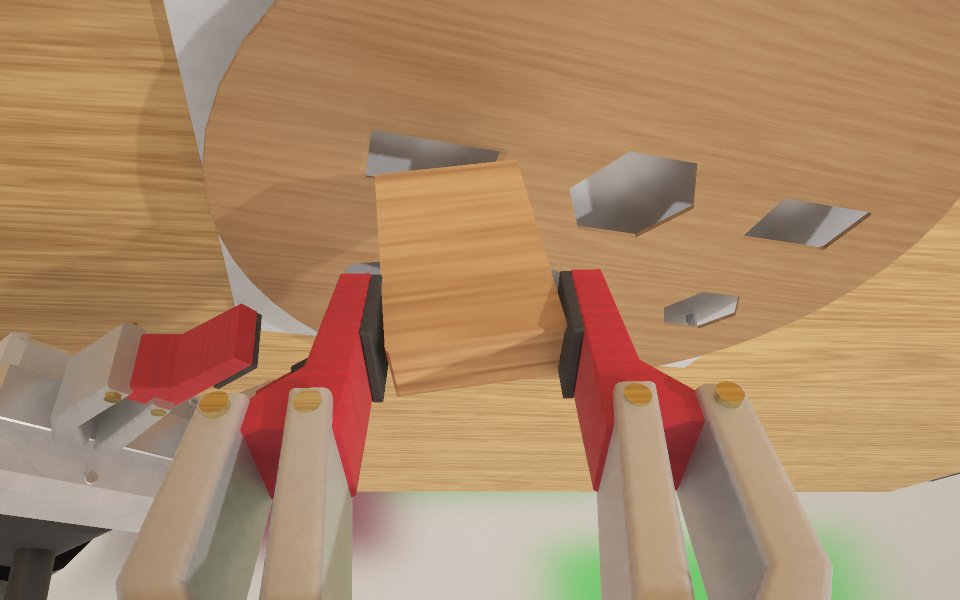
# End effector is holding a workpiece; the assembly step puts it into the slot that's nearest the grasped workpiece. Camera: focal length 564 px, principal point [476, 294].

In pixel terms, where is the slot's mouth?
[431, 166]
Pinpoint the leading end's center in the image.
[448, 193]
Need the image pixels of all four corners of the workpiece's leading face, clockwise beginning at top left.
[377, 174], [513, 160], [511, 209], [387, 223]
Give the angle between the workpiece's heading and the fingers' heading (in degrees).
13.8°
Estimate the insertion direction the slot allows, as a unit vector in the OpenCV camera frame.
[-0.02, -0.86, 0.50]
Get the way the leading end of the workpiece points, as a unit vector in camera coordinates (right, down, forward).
[-0.15, -0.77, 0.62]
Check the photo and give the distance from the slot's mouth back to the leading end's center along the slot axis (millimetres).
20.7 mm
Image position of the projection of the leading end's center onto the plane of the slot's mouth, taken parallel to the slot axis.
[448, 137]
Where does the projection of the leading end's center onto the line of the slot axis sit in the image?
[429, 220]
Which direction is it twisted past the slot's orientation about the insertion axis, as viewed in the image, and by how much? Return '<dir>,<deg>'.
counterclockwise,14.2
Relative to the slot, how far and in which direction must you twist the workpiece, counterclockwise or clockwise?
Twist it 14.2° clockwise.
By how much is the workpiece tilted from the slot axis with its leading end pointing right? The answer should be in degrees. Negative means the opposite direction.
-6.8
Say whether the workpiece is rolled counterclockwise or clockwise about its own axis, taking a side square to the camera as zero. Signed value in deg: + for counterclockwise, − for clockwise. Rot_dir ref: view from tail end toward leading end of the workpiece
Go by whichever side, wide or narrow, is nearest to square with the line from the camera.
-4.7
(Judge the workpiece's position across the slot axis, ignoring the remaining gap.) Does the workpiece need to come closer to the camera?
No.
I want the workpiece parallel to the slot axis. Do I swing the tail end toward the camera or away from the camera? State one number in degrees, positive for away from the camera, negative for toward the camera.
8.7
